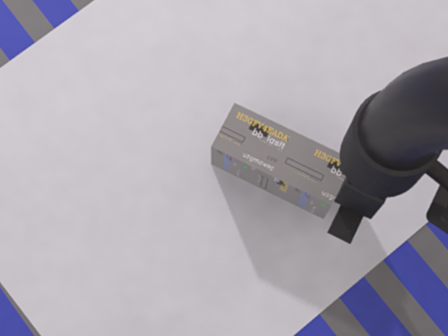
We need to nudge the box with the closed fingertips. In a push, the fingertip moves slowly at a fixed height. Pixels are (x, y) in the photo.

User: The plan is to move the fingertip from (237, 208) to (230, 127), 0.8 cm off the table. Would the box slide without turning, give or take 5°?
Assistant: No.
